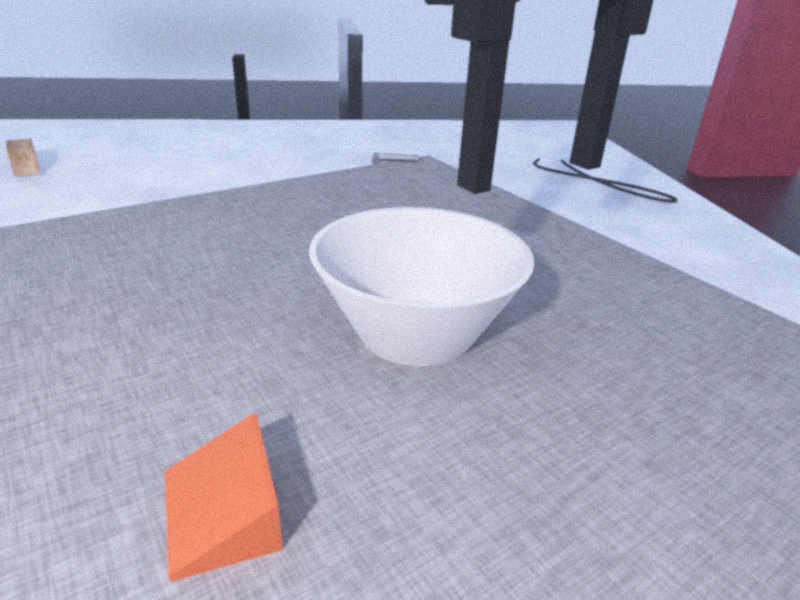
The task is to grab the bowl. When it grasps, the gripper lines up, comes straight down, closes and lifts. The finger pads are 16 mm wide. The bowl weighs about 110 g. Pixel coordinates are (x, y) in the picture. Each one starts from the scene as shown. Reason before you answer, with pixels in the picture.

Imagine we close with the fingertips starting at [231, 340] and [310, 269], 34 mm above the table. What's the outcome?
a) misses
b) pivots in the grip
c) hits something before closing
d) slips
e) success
Way in: a finger hits the bowl at [322, 230].
Answer: c

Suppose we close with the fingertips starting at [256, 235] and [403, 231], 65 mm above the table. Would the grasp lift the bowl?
Way in: clear.
Between the pads: nothing. They close 9 mm short of it.
Answer: No
